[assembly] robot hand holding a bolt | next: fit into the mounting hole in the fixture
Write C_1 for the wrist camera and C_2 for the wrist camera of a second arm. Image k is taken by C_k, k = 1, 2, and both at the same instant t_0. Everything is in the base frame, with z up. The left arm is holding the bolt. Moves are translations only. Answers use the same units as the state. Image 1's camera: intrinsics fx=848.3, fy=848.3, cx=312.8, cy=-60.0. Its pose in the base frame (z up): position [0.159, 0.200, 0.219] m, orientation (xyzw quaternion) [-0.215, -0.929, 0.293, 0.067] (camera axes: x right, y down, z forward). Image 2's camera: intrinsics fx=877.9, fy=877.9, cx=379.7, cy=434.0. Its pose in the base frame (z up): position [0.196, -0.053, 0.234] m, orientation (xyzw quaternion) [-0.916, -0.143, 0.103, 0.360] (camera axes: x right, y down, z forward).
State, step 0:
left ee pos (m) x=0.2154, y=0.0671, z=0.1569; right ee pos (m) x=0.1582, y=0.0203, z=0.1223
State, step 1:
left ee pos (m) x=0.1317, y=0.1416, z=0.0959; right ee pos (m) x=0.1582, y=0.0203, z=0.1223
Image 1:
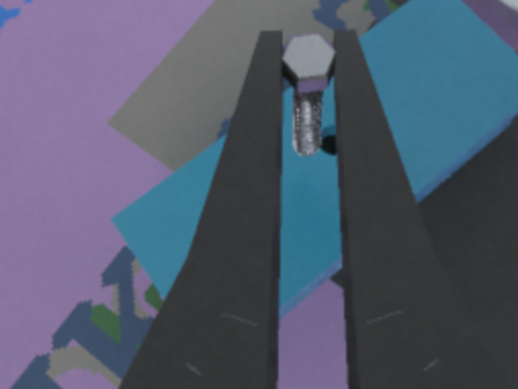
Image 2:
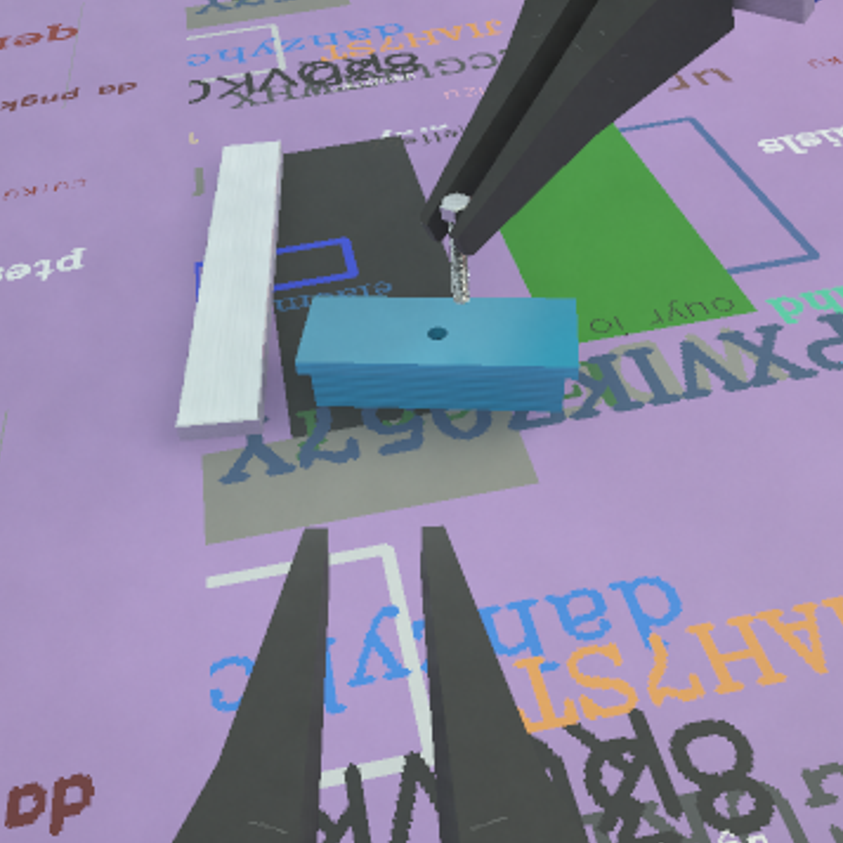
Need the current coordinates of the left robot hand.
x=0.1317, y=0.1416, z=0.0959
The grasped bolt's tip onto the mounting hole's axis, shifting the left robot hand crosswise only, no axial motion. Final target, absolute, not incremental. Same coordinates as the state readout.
x=0.1246, y=0.1388, z=0.0959
